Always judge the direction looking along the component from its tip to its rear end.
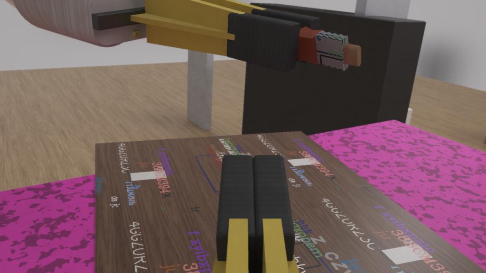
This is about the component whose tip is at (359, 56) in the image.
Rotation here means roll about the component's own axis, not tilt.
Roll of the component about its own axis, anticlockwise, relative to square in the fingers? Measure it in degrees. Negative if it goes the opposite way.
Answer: 20
